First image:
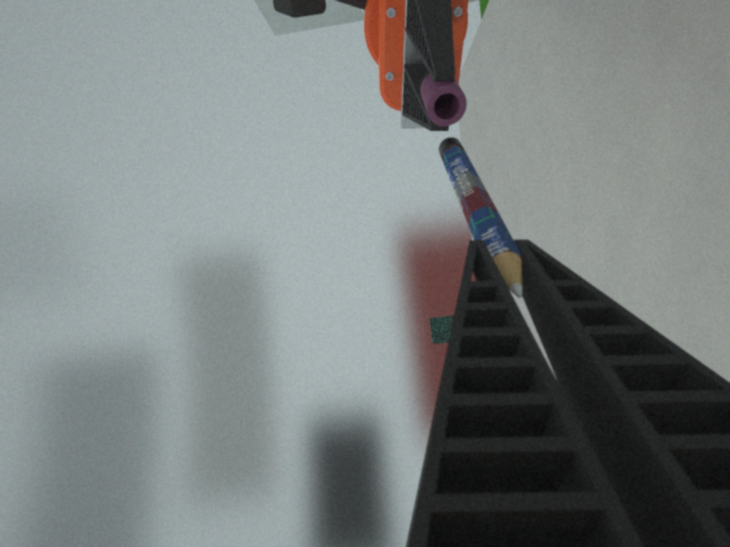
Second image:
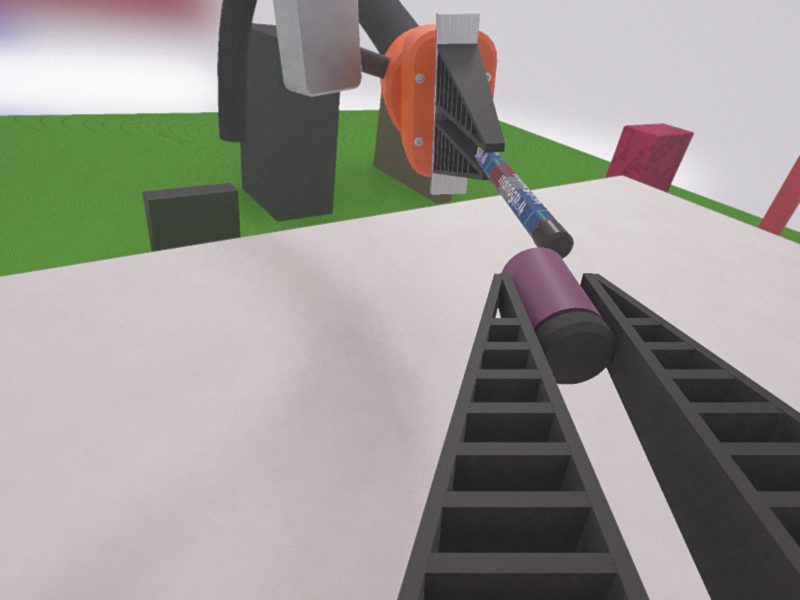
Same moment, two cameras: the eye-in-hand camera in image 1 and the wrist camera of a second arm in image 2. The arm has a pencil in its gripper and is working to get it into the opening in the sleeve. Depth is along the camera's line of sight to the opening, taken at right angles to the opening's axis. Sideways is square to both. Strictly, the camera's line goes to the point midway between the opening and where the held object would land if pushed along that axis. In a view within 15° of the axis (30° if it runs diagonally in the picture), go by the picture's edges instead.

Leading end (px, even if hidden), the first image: (449, 147)
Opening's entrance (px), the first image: (446, 106)
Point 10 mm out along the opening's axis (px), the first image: (450, 114)
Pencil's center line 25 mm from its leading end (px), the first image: (461, 171)
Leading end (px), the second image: (558, 248)
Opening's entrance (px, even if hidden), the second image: (532, 275)
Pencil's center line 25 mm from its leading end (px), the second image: (530, 212)
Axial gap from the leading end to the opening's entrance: 14.4 mm
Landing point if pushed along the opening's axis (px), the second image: (577, 275)
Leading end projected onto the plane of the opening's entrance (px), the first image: (444, 134)
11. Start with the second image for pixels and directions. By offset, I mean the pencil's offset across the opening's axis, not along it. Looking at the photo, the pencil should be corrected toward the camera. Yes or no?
Yes
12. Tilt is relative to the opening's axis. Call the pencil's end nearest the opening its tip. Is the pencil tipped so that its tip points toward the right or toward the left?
Its tip points toward the right.
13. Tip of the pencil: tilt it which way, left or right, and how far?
2.2° to the left
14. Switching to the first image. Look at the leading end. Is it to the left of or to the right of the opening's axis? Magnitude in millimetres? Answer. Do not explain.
Left, 5.1 mm
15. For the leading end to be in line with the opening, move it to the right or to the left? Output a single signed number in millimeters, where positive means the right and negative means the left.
5.1
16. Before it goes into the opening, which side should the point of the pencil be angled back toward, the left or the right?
It should be angled back toward the right.
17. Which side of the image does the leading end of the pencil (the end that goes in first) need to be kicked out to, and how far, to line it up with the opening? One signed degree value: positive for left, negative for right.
-1.7°
